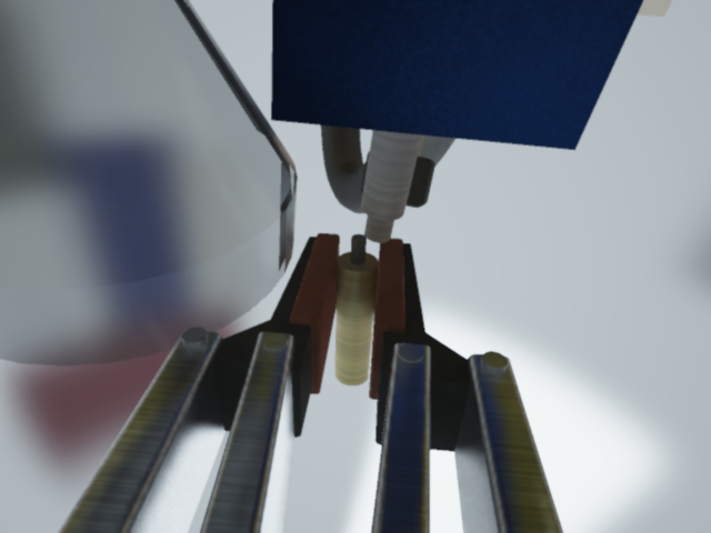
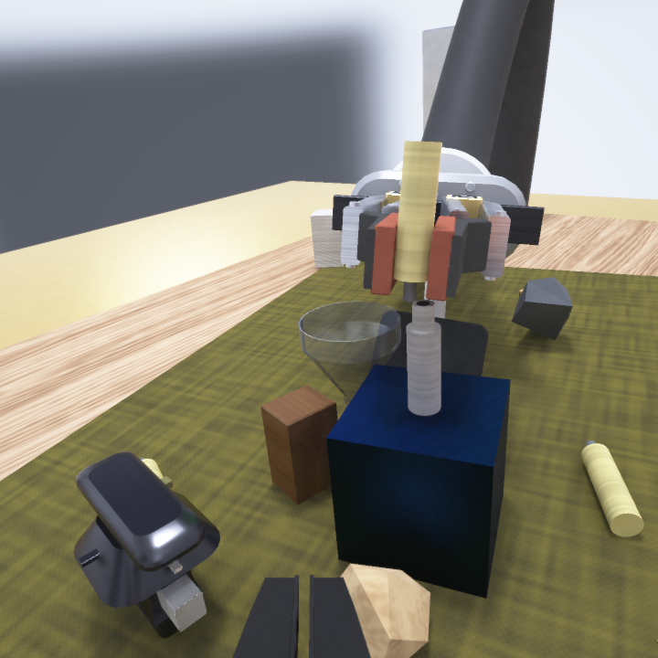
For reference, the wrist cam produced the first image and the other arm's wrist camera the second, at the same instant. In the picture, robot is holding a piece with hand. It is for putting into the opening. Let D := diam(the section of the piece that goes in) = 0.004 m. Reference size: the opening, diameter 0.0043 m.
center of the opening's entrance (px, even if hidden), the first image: [377, 235]
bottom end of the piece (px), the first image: [359, 237]
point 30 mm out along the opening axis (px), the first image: [362, 315]
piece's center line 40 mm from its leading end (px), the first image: [353, 353]
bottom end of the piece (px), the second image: [408, 300]
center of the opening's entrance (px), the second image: [423, 303]
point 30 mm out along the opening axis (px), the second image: [422, 209]
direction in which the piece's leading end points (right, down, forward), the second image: [-0.04, 0.95, 0.31]
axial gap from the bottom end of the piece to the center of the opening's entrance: 0.5 mm
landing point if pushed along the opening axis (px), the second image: [408, 301]
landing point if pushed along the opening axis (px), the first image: [359, 235]
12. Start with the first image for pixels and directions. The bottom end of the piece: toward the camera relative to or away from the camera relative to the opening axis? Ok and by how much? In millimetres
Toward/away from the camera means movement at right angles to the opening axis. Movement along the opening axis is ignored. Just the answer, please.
toward, 1.8 mm
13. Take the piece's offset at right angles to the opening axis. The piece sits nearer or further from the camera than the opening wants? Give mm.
Nearer, 1.8 mm.
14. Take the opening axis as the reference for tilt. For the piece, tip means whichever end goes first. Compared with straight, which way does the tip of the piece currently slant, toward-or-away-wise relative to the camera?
Away from the camera
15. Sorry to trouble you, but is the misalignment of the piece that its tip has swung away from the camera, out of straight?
Yes
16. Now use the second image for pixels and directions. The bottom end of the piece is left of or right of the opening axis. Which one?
left
